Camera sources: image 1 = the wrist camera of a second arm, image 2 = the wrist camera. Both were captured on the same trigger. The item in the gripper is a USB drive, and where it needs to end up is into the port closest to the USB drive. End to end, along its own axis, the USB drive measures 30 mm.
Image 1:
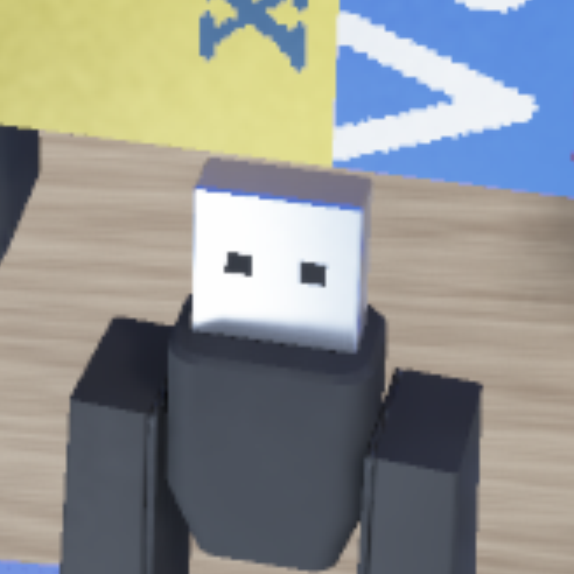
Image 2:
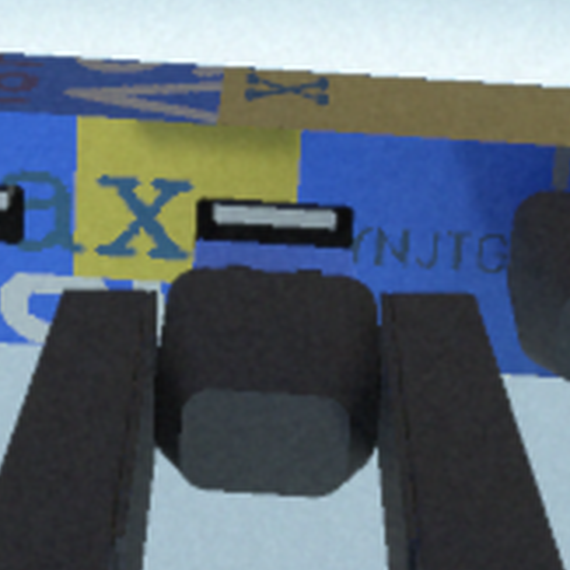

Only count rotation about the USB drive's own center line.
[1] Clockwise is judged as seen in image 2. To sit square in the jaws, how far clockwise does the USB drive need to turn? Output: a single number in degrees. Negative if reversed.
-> -3
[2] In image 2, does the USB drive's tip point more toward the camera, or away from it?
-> Away
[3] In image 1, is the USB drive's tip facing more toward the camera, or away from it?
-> Toward
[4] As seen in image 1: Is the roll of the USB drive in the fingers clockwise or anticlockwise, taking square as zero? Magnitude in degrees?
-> Anticlockwise, 3°
